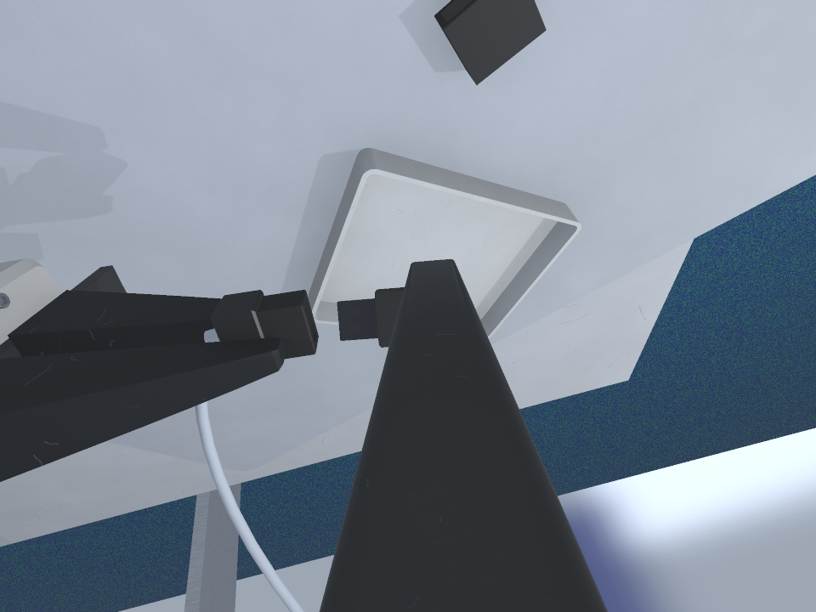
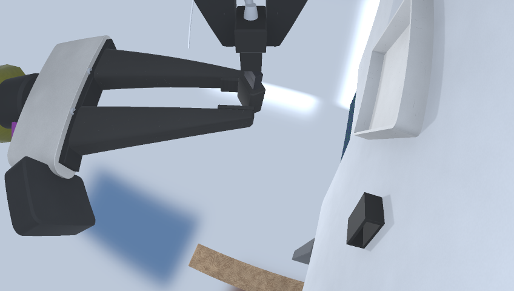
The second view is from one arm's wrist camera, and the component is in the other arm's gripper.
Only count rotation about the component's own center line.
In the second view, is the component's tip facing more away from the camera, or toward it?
toward

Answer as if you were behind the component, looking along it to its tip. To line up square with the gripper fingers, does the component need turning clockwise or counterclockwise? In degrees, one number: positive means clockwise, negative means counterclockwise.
-27

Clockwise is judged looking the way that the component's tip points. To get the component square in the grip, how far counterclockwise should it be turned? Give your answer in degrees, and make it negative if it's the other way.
+27
